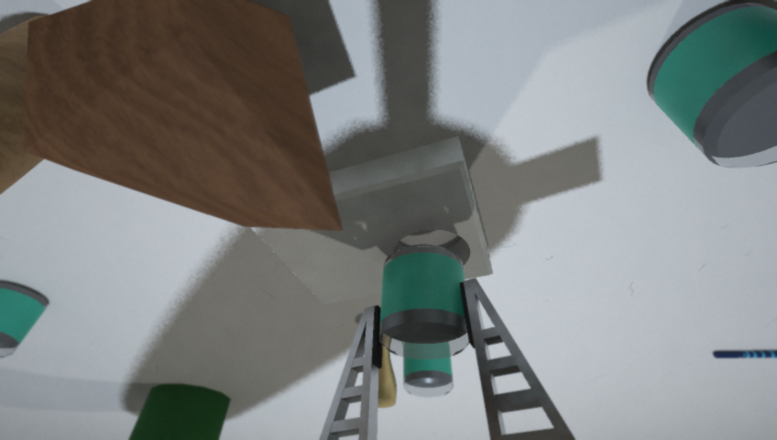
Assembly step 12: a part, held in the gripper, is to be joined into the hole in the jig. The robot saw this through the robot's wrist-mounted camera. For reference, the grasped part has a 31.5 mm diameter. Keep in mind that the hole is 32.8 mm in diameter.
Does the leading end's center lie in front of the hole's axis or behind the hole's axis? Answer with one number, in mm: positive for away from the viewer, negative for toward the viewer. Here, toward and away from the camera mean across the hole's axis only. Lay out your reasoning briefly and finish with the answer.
Leading end at [422, 264], hole at [431, 255]
Gap along the axis ≈ 8.1 mm
Pushed straight in, it lands at [421, 248]
Its miss has a component of 7.6 px toward the viewer
Scale that way ≈ 1.47 px/mm
Offset = 7.6 / 1.47 = 5.2 mm
So: -5.2
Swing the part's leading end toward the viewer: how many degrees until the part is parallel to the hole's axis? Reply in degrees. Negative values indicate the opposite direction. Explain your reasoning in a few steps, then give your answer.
Leading end at [422, 264]
30 mm back along its center line: [424, 338]
If it were straight, that would be at [426, 335]
The difference has a component of 2.7 px away from the viewer
At about 1.29 px/mm, that's 2.7 / 1.29 = 2.1 mm
Its back end leans asin(2.1 / 30) = 4° that way, so its leading end points toward the viewer
So: -4
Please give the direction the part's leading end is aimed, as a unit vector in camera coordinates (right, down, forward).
[0.04, -0.78, 0.63]
